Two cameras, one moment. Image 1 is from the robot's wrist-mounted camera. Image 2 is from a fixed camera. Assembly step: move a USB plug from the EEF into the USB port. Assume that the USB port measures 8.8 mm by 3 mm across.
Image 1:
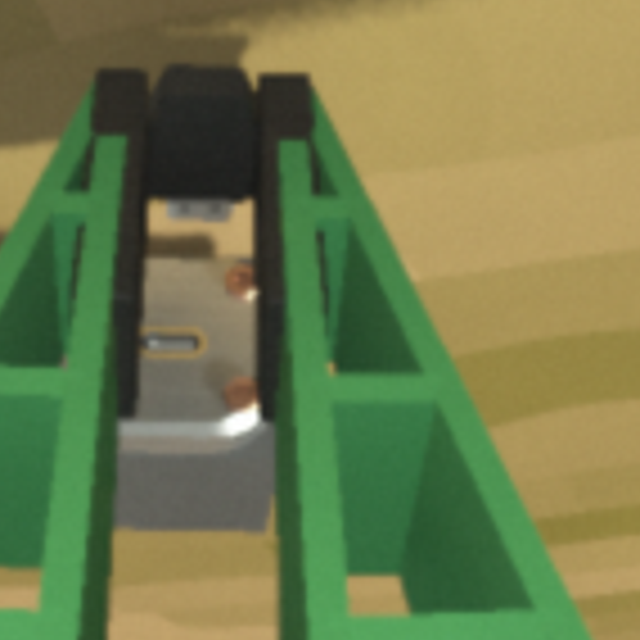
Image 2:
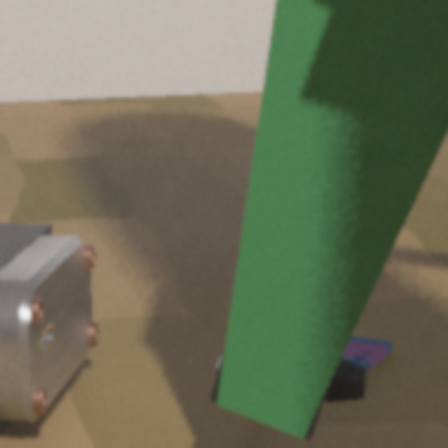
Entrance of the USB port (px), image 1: (170, 342)
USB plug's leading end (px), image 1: (199, 213)
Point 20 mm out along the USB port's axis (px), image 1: (168, 283)
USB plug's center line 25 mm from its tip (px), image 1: (204, 95)
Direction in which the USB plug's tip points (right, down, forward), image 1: [-0.04, 0.63, 0.77]
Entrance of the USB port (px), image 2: (47, 339)
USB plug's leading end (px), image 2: (217, 366)
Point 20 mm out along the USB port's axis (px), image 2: (143, 344)
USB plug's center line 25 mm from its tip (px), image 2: (349, 381)
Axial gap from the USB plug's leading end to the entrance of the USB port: 3.54 cm
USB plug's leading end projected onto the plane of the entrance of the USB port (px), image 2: (43, 356)
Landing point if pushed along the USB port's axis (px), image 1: (197, 326)

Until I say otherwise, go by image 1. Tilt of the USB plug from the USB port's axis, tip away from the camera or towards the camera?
Towards

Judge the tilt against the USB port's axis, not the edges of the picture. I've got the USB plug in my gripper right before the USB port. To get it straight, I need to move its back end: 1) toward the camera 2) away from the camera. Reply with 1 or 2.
1

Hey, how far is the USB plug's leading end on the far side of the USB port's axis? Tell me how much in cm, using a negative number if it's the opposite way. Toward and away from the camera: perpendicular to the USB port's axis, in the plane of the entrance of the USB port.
0.24

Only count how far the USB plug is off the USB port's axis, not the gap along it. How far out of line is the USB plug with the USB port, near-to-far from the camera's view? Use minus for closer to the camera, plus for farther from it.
+2.4 mm

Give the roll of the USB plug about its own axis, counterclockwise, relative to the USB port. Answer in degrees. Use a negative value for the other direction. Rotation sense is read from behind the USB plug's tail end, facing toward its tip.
0.0

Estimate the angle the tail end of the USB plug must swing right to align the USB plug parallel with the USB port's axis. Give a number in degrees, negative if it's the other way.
-0.7

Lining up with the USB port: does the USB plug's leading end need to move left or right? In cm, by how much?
Left, 0.39 cm
